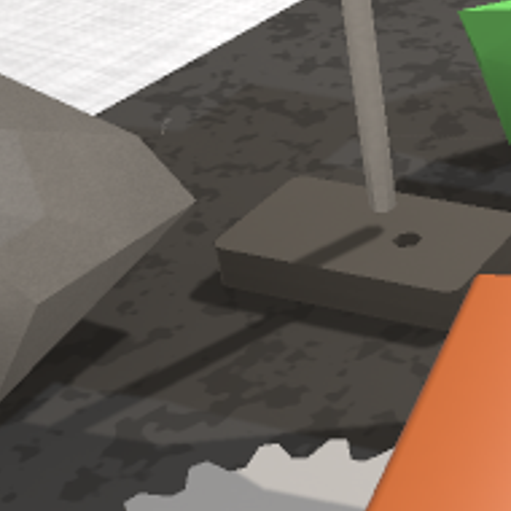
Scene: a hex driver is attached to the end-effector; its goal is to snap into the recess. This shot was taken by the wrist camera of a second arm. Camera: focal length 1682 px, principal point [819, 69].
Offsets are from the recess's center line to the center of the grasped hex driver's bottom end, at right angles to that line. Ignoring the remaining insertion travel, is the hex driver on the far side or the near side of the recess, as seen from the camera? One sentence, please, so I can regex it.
It is on the far side.
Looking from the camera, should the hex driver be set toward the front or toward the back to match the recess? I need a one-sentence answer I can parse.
It should be set toward the front.
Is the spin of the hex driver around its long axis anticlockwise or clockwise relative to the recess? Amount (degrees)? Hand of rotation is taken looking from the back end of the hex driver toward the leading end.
Unclear from this view: somewhere between 9.0° clockwise and 38.0° anticlockwise. A closer look or another angle would help.
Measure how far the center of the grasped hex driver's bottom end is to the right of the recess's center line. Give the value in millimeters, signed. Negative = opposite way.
-3
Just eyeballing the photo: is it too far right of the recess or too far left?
It's too far left.
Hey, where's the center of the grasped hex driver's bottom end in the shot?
[383, 207]
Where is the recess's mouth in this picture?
[407, 239]
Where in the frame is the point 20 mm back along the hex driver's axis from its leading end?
[369, 106]
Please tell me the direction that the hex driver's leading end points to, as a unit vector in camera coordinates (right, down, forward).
[-0.01, 0.89, 0.46]
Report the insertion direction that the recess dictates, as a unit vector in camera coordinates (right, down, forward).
[0.00, 0.90, 0.44]
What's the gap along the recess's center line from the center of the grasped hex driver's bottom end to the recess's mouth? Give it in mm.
4 mm
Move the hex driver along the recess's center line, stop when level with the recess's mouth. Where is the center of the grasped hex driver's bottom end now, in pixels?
[385, 225]
